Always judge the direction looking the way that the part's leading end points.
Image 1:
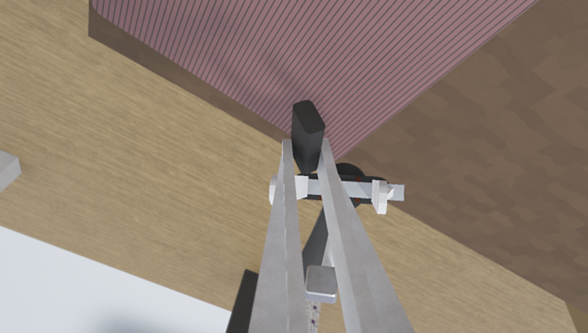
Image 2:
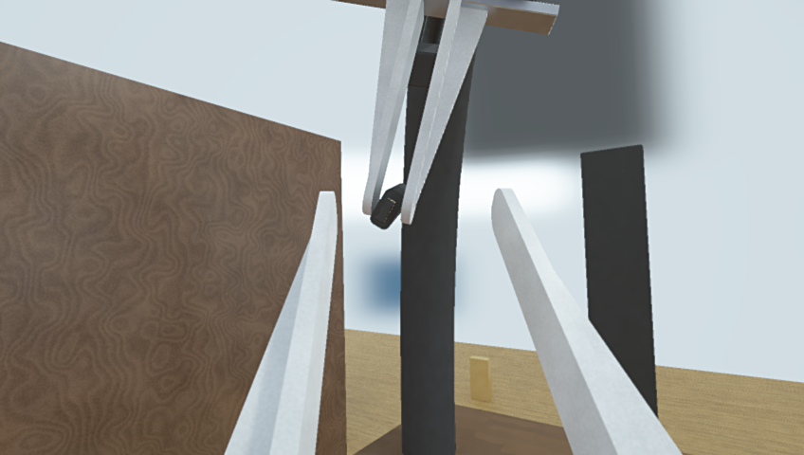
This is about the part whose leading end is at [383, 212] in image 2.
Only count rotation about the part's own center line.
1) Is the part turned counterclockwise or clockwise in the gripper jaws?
Counterclockwise
